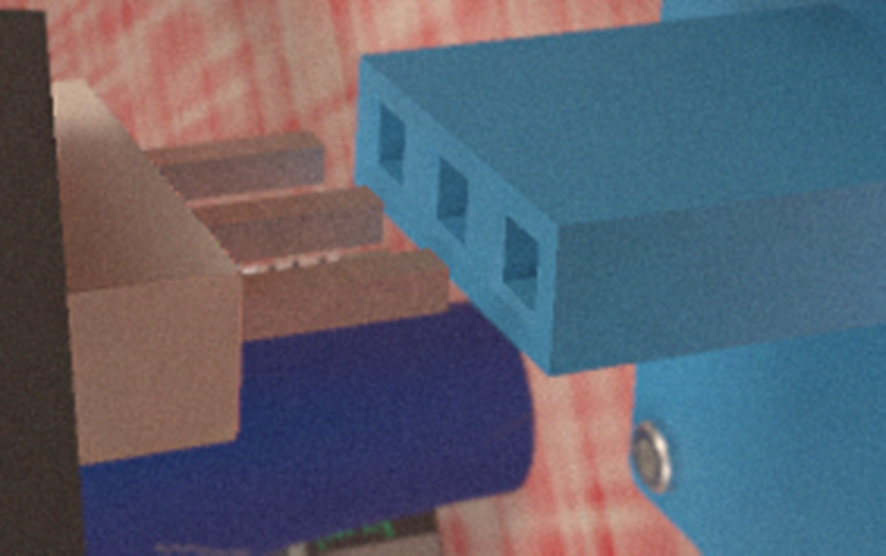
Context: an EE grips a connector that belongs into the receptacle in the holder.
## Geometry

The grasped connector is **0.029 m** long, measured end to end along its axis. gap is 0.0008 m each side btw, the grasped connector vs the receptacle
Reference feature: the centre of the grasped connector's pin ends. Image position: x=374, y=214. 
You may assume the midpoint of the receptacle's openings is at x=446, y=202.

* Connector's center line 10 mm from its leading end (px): x=207, y=236
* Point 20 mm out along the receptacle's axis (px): x=113, y=247
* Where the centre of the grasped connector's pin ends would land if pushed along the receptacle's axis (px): x=451, y=203
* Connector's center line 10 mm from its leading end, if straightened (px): x=207, y=236

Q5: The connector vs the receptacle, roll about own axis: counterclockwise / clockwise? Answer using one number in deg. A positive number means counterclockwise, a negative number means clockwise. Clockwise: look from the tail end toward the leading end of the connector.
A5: 0

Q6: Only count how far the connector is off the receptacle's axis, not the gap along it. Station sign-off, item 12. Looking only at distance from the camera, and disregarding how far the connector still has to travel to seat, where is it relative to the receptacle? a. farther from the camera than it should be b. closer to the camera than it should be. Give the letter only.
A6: b

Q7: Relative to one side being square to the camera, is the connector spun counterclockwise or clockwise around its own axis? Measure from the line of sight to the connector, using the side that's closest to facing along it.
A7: Clockwise
